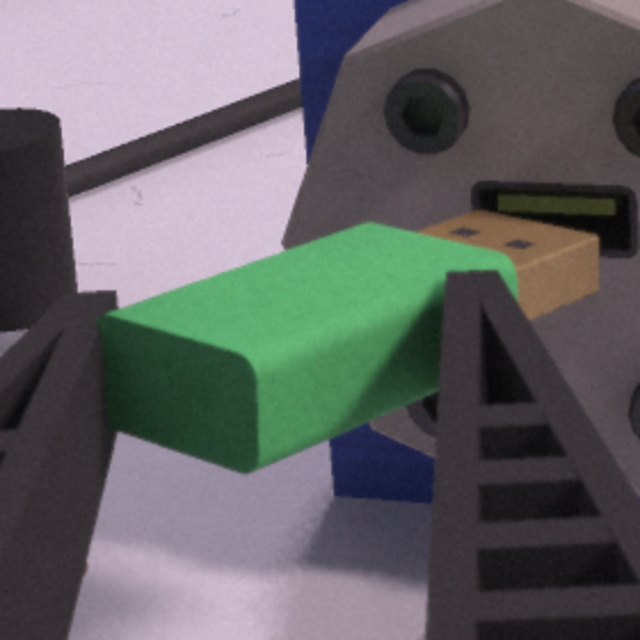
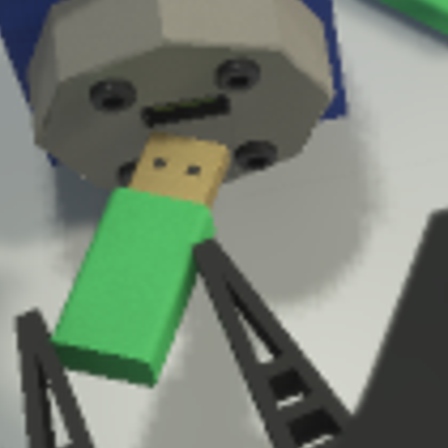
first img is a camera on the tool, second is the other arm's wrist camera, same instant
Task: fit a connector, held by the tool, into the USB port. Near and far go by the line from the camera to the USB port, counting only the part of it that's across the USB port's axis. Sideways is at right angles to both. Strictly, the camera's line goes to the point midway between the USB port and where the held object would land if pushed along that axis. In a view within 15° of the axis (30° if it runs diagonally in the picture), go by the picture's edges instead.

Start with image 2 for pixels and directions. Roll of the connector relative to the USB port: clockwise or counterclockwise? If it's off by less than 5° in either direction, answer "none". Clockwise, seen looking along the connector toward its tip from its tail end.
none
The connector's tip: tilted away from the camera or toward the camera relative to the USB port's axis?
away
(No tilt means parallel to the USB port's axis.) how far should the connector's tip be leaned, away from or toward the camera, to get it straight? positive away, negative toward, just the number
-5°
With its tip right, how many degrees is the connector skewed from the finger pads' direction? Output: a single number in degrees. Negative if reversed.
38
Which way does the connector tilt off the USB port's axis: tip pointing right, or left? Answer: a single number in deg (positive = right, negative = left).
25
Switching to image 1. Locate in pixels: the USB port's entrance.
[554, 219]
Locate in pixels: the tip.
[537, 249]
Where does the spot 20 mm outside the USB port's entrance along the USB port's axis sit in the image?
[496, 323]
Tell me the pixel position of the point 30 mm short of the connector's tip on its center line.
[271, 353]
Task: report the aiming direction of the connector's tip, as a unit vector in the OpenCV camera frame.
[0.65, -0.09, 0.75]
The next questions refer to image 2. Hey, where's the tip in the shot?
[191, 145]
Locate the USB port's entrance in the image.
[186, 110]
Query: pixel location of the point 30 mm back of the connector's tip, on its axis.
[124, 310]
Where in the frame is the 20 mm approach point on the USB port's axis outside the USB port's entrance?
[201, 224]
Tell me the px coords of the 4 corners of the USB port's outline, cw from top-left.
[143, 109], [224, 96], [228, 112], [148, 125]
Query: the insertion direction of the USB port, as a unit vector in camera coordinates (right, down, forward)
[-0.20, -0.85, 0.49]
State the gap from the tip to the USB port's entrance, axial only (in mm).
6.3 mm
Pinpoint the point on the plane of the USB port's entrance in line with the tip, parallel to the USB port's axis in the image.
[186, 110]
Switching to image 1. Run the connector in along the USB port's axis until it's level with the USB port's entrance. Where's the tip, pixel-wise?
[554, 219]
